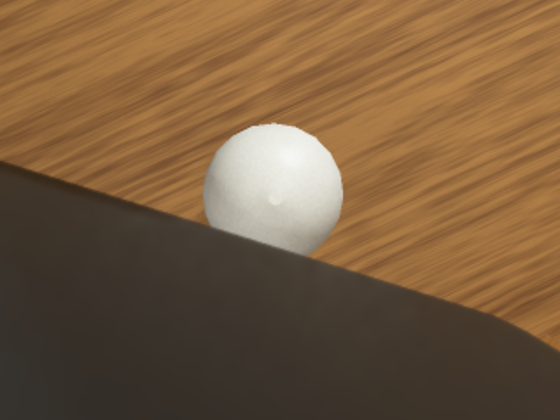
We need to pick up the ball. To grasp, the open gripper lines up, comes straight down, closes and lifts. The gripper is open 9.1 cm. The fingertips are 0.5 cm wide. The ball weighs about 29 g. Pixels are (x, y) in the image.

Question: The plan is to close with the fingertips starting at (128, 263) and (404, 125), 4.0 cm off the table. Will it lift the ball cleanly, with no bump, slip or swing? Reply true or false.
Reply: false
